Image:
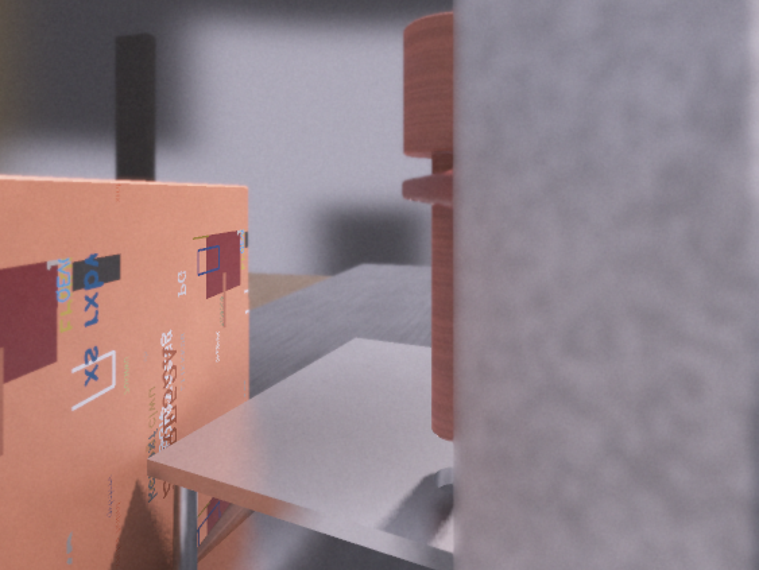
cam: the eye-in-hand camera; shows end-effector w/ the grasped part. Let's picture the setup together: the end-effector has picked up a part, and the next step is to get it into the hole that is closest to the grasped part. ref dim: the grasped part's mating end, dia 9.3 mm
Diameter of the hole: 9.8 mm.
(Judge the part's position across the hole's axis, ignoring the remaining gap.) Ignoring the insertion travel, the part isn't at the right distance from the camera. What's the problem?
It's too far from the camera.
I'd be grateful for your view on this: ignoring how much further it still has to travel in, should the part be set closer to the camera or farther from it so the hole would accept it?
closer
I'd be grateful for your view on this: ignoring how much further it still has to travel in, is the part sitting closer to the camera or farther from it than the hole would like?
farther
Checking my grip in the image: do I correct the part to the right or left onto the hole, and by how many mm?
Right, 0.7 mm
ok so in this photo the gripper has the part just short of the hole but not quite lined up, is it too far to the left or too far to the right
too far to the left
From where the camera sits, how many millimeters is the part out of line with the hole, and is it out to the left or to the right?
0.7 mm, to the left
